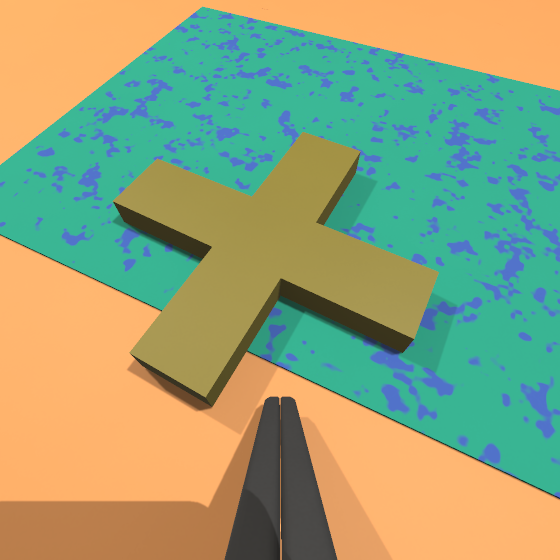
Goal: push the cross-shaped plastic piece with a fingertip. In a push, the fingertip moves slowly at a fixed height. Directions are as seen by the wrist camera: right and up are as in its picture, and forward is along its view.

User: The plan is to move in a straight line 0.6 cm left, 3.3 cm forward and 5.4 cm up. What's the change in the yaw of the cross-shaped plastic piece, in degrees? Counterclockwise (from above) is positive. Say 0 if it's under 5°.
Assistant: 0

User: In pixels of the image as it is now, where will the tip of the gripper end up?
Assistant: (265, 234)

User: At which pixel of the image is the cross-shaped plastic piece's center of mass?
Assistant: (265, 244)

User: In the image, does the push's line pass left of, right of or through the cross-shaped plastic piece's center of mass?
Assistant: Through it

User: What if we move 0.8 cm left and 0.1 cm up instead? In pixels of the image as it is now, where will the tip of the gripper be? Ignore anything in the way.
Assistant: (252, 400)

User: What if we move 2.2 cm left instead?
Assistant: (206, 404)

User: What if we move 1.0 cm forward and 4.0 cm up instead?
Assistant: (280, 270)

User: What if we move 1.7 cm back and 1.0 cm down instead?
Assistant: (280, 468)

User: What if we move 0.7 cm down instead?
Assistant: (280, 428)
